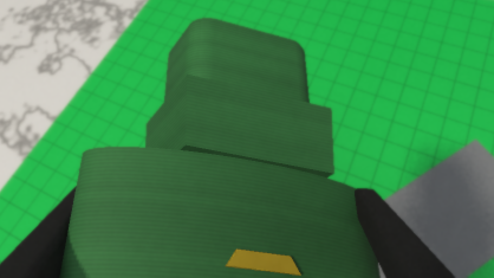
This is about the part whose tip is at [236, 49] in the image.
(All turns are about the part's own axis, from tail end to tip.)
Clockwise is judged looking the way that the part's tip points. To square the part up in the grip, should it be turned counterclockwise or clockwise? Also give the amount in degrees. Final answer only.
24 degrees counterclockwise
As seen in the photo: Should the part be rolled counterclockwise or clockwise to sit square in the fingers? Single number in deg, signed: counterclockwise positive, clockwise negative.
24
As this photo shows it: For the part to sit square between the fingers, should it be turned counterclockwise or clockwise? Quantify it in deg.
24 degrees counterclockwise
